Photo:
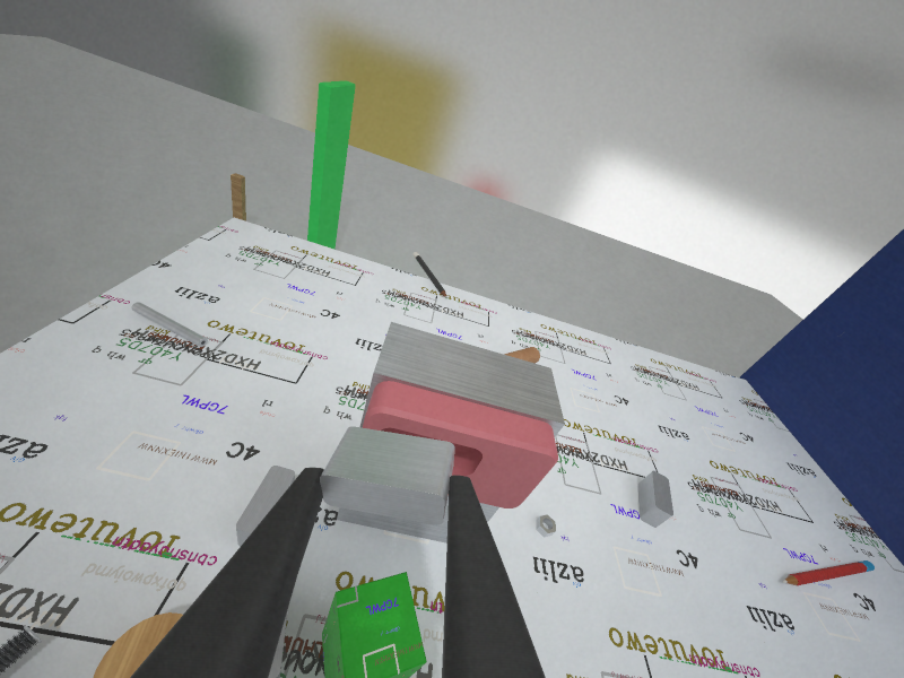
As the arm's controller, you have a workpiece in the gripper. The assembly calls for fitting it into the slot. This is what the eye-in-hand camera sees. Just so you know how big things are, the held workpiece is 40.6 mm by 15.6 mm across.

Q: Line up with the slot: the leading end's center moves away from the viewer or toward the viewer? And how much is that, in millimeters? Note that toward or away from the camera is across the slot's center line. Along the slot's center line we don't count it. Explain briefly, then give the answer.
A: Leading end at [400, 449], slot at [428, 453]
Gap along the axis ≈ 15.0 mm
Pushed straight in, it lands at [406, 418]
Its miss has a component of 31.5 px toward the viewer
Scale that way ≈ 1.5 px/mm
Offset = 31.5 / 1.5 = 21.0 mm
=> away, 21.0 mm
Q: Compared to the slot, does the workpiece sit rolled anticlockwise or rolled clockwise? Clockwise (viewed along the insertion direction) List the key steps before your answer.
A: Across its leading end, its midline runs from [347, 440] to [454, 457]
Matched to the slot, that would run from [348, 430] to [451, 467]
So it's rolled about 15° anticlockwise
=> anticlockwise
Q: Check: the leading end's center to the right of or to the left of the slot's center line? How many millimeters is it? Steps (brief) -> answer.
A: Leading end at [400, 449], slot at [428, 453]
Gap along the axis ≈ 15.0 mm
Pushed straight in, it lands at [406, 418]
Its miss has a component of 26.9 px to the left
Scale that way ≈ 2.37 px/mm
Offset = 26.9 / 2.37 = 11.4 mm
=> left, 11.4 mm
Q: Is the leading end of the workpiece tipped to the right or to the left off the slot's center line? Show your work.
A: Leading end at [400, 449]
20 mm back along its center line: [383, 495]
If it were straight, that would be at [389, 500]
The difference has a component of 6.8 px to the left
At about 3.09 px/mm, that's 6.8 / 3.09 = 2.2 mm
Its back end leans asin(2.2 / 20) = 6° that way, so its leading end points to the right
=> right
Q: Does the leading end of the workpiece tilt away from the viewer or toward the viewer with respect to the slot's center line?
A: away
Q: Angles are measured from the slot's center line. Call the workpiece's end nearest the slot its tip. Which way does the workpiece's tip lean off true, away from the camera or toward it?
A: Away
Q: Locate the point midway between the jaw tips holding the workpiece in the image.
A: [388, 478]
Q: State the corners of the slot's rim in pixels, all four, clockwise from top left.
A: [380, 424], [486, 451], [470, 478], [371, 454]
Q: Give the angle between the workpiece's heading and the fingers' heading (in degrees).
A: 10°
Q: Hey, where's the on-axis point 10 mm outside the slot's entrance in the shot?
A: [425, 473]
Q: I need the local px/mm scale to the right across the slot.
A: 2.3
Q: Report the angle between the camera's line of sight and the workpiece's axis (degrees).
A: 50°
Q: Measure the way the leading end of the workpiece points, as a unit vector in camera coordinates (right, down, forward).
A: [0.15, -0.49, 0.85]
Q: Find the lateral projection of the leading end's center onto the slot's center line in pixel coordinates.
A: [423, 484]
